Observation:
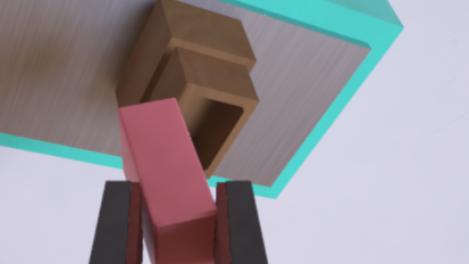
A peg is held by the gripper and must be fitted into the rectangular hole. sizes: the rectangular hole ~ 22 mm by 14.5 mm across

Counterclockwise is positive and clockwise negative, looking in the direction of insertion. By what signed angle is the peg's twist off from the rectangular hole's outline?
+26°

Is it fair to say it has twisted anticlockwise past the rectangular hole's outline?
Yes

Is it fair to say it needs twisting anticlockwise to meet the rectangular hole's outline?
No

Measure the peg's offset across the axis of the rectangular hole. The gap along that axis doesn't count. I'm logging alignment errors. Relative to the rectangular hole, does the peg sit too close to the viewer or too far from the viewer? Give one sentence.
It sits too close to the viewer.

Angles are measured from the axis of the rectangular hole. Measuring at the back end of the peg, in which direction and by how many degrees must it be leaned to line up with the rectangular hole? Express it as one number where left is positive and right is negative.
+4°

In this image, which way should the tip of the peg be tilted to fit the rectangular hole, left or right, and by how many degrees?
Right, 4 degrees

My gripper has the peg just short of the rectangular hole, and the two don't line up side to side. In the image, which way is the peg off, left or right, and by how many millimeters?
Left, 11.3 mm

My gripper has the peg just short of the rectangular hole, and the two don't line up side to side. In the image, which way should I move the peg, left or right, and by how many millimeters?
Right, 11.3 mm

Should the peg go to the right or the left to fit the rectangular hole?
It should go to the right.

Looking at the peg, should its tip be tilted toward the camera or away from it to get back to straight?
away

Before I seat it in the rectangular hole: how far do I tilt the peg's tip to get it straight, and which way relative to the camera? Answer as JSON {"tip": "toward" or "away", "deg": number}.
{"tip": "away", "deg": 4}

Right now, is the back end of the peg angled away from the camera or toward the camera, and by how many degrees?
Away from the camera, 4 degrees
